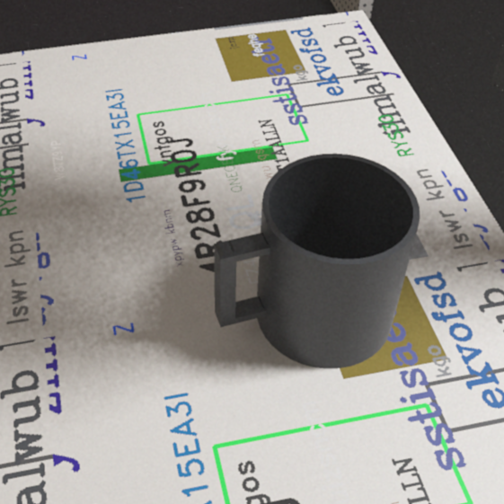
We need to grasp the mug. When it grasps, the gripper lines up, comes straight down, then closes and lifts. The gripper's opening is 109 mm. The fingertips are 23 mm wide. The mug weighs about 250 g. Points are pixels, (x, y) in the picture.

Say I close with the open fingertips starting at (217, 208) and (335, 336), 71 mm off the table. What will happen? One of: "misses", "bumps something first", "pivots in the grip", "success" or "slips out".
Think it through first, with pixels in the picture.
Way in: clear.
The fingers overlap it by 24 mm from their tips.
Width at the pads: 52 mm
Once gripped, the pads press on it head-on.
Weight: about 250 g
Center of mass: (320, 272), 34 mm horizontally from the middle of where it's gripped
The pads can hold that.
Answer: success
